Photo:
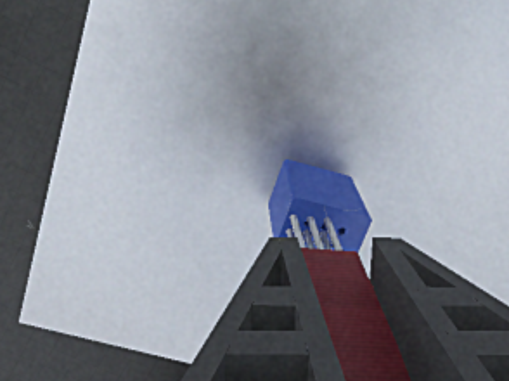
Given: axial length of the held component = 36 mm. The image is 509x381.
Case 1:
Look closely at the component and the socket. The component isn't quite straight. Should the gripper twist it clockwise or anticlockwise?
clockwise

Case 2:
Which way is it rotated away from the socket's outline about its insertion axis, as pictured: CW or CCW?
CCW

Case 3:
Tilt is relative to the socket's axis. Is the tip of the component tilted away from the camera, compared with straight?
No

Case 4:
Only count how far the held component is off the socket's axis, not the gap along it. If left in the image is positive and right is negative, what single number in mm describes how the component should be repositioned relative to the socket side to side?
-2.3 mm

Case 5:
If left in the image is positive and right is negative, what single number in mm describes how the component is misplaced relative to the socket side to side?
+2.3 mm

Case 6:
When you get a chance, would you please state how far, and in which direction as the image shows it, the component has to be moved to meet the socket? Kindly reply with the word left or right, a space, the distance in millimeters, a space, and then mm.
right 2.3 mm

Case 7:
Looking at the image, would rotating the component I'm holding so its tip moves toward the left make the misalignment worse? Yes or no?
Yes

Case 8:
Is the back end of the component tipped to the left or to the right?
right

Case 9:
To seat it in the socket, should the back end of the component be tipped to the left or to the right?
left

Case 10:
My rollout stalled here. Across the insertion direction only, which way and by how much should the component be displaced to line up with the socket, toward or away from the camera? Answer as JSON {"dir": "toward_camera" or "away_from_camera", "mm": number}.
{"dir": "away_from_camera", "mm": 3.5}

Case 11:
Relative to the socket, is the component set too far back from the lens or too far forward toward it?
Too far forward toward the lens, 3.5 mm.

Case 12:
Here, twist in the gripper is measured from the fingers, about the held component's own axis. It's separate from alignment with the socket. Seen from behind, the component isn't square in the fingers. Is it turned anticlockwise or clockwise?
clockwise

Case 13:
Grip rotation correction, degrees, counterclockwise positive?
+9°
